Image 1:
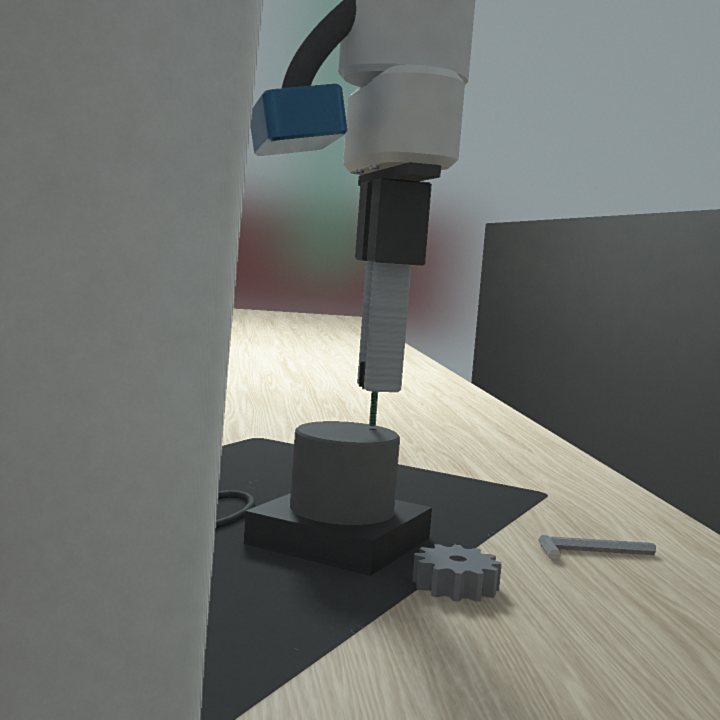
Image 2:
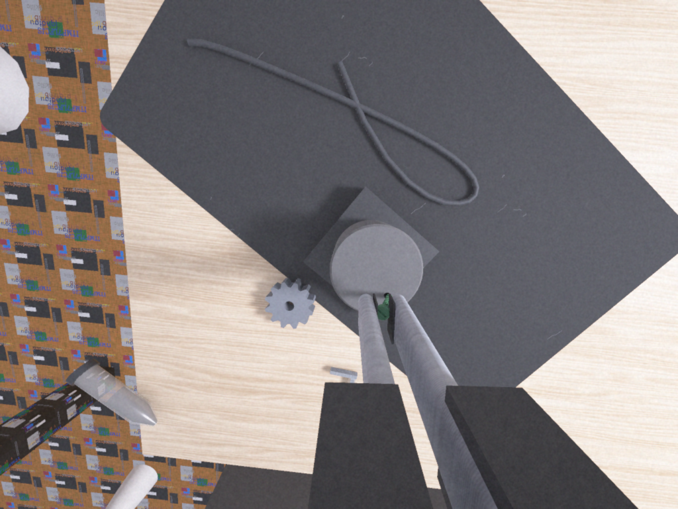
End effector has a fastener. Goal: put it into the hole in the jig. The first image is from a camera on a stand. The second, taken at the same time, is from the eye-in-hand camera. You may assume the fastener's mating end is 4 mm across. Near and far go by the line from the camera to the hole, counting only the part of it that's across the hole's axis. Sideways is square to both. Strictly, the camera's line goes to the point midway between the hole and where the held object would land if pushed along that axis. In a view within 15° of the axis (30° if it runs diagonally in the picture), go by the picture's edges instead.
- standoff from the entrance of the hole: 2.2 mm
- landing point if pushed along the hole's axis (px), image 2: (388, 295)
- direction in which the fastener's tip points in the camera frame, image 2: [0.32, -0.11, 0.94]
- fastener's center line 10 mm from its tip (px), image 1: (373, 408)
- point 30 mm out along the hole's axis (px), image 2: (396, 317)
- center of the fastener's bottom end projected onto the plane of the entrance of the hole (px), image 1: (372, 428)
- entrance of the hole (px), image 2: (387, 295)
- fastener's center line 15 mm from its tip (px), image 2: (386, 304)

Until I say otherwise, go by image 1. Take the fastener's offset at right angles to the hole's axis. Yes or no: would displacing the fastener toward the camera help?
Yes

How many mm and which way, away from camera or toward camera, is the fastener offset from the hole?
1.0 mm away from the camera.
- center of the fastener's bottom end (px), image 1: (372, 424)
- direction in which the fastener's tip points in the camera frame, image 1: [-0.06, 0.91, 0.41]
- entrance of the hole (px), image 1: (372, 429)

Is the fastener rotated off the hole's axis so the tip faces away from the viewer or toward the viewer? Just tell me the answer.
away

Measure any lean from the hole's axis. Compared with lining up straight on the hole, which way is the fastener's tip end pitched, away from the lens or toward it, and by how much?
Away from the lens, 17.2°
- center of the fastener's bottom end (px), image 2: (389, 297)
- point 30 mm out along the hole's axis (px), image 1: (376, 375)

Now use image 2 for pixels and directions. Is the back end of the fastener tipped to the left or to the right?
left

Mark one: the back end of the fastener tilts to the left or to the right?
left

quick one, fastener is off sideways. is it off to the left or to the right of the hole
to the right

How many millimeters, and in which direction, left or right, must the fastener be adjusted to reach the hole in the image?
0.9 mm, left
